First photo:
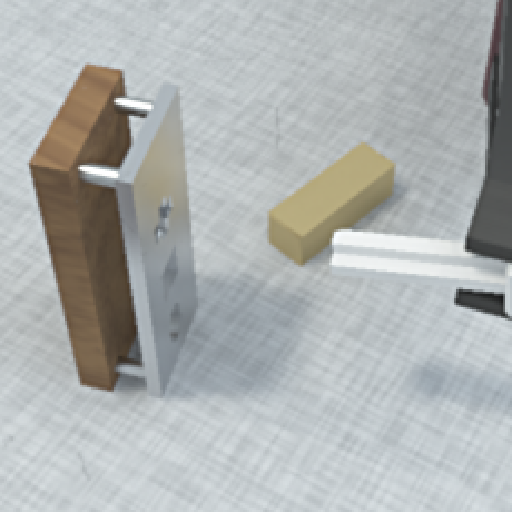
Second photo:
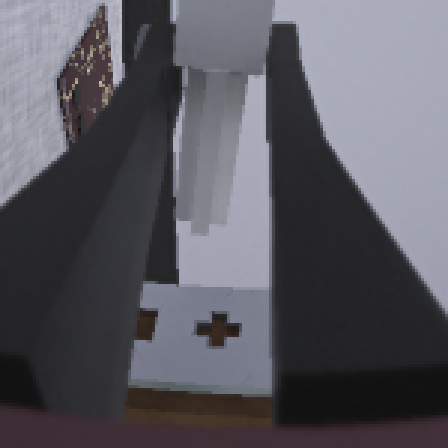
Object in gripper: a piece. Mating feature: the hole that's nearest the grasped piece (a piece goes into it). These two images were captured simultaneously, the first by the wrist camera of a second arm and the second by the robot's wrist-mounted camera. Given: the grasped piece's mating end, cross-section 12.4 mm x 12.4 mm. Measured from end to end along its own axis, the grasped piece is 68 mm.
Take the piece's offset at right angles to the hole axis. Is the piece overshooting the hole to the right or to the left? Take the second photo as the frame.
left

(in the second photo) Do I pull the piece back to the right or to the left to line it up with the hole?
right

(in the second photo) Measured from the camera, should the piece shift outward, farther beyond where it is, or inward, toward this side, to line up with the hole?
Outward

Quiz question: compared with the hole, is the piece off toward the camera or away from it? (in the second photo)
Toward it

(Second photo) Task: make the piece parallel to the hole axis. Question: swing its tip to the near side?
Yes

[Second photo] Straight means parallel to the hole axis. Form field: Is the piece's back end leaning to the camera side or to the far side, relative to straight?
The back end leans 2° to the camera side.

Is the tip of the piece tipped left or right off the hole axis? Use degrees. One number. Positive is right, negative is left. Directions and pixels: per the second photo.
-8

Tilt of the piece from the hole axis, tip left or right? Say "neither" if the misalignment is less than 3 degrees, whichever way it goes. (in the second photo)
Left

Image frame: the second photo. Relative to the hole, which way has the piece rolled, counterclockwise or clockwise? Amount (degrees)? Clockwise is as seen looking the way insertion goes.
Counterclockwise, 2 degrees
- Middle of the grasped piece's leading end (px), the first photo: x=336, y=251
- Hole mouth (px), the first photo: x=163, y=218
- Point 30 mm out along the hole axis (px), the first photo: x=269, y=240
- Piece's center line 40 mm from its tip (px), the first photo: x=482, y=267
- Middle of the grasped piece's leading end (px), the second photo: x=201, y=216
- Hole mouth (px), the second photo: x=217, y=329
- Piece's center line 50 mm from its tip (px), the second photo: x=221, y=38
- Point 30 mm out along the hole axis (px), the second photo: x=212, y=262
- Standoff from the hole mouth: 48.4 mm
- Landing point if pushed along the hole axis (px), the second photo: x=211, y=334
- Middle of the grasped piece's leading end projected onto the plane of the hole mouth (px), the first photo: x=166, y=217

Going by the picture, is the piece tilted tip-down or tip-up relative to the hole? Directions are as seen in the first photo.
tip-down

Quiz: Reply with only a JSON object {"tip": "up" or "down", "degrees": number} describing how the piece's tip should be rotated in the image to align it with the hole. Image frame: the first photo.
{"tip": "up", "degrees": 5}
